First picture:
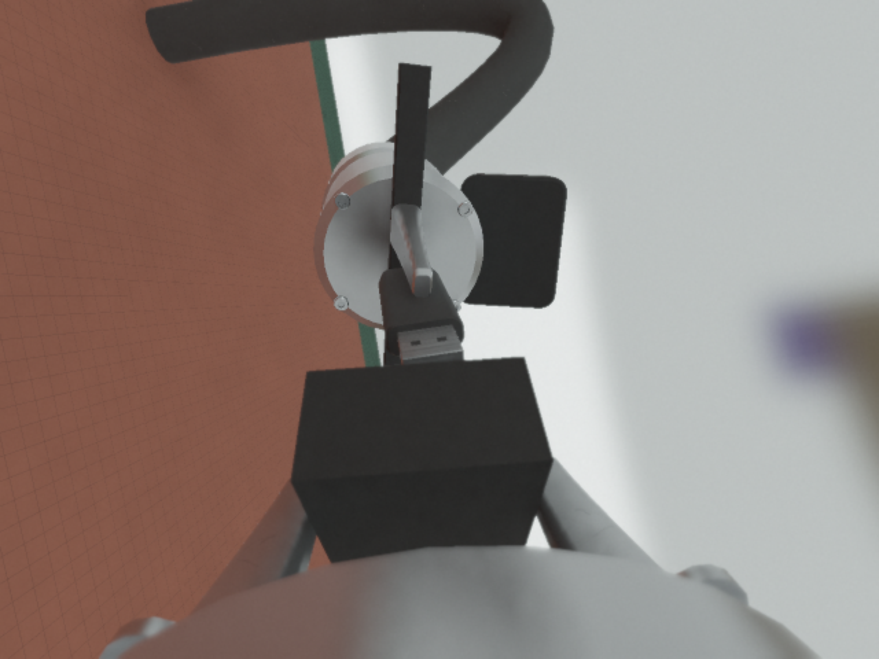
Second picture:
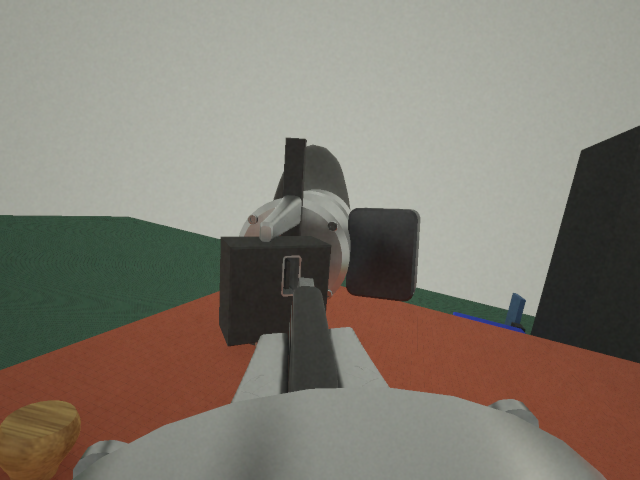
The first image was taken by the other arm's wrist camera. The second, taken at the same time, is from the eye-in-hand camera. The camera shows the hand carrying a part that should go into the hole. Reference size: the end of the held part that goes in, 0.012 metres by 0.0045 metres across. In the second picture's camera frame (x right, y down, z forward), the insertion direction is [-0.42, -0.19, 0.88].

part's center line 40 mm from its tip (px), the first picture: [411, 292]
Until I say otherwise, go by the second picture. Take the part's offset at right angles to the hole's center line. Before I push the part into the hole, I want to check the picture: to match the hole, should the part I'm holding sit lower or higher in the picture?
higher
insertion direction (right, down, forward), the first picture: [0.08, 0.71, -0.70]
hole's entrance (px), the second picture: [291, 276]
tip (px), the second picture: [303, 295]
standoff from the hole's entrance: 11 mm
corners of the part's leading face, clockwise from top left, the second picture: [298, 276], [313, 278], [308, 313], [294, 312]
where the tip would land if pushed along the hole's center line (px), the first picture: [439, 413]
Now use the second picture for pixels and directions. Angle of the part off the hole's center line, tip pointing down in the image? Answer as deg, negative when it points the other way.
-3
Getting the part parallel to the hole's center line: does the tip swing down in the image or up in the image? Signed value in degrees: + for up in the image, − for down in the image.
-3
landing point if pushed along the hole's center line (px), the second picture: [291, 284]
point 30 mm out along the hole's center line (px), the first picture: [441, 298]
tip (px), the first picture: [434, 364]
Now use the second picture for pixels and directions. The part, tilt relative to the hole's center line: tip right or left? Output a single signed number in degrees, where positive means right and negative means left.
21
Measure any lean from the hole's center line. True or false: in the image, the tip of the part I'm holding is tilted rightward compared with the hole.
True
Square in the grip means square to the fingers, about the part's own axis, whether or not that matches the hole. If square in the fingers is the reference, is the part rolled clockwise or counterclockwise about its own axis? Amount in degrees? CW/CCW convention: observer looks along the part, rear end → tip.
clockwise, 10°
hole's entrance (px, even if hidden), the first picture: [456, 412]
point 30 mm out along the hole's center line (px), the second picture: [331, 309]
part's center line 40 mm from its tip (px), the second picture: [309, 381]
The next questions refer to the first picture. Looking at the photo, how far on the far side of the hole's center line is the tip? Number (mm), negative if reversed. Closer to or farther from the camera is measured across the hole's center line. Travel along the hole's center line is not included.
0
